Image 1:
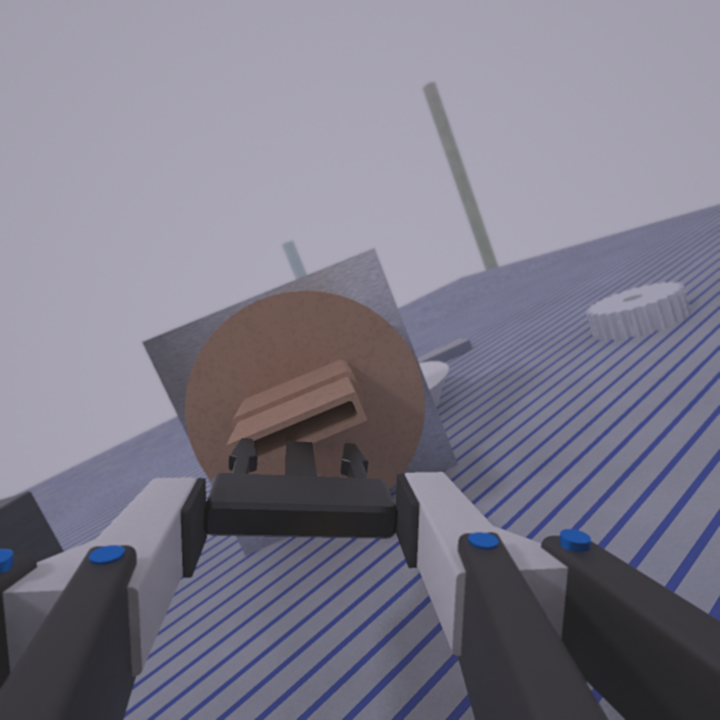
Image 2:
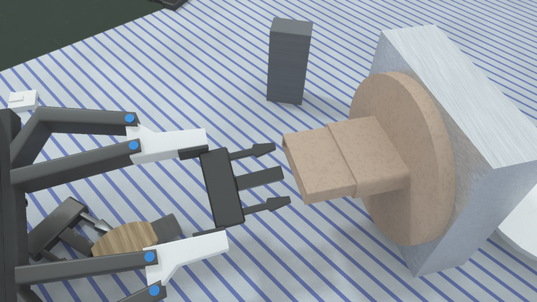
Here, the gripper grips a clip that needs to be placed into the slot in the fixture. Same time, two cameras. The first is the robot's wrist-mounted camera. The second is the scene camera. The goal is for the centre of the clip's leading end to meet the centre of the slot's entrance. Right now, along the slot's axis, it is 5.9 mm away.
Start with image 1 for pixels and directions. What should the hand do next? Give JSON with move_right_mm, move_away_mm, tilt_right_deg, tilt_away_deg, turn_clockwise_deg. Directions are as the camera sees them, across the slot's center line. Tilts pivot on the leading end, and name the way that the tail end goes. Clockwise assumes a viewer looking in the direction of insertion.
{"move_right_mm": -0.8, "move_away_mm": -3.0, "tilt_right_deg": -3, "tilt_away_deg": -4, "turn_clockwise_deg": -28}

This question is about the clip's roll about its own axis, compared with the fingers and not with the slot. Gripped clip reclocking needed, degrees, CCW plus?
+5°

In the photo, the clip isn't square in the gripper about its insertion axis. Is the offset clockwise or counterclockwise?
Clockwise
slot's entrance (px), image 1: [296, 432]
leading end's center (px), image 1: [298, 448]
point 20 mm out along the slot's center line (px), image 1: [295, 454]
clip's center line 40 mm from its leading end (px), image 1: [303, 520]
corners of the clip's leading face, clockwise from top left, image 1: [240, 437], [356, 443], [354, 458], [239, 453]
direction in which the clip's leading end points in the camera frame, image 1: [-0.14, -0.22, 0.97]
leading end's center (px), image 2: [282, 172]
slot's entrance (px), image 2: [293, 168]
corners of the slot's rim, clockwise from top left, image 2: [283, 138], [305, 193], [304, 200], [282, 145]
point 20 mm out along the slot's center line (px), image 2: [257, 174]
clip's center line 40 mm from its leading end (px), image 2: [209, 191]
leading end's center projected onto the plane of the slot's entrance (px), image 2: [292, 170]
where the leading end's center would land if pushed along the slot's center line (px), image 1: [298, 442]
